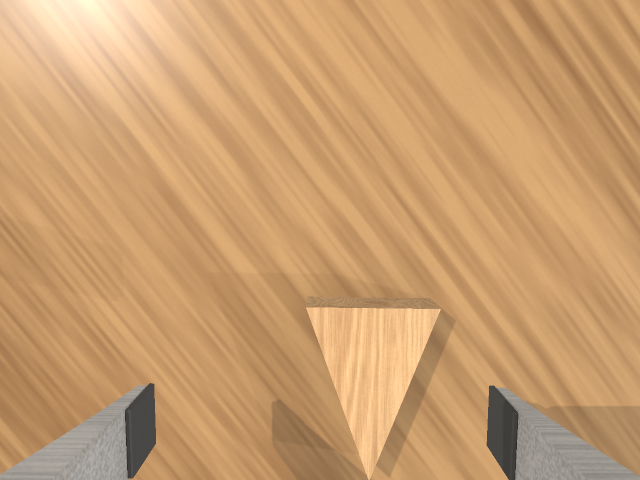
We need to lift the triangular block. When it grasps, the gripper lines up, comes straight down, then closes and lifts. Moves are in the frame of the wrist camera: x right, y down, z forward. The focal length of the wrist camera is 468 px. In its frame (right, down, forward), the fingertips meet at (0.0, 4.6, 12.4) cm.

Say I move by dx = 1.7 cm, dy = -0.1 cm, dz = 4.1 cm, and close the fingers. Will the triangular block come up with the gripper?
Yes

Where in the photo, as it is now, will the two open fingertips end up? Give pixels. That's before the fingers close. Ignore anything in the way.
(245, 367) and (495, 368)

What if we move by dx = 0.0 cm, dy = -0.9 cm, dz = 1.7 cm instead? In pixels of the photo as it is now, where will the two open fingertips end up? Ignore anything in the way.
(175, 363) and (467, 365)

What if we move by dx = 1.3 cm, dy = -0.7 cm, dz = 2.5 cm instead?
(225, 363) and (501, 364)

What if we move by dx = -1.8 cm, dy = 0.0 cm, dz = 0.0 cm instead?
(87, 413) and (419, 415)
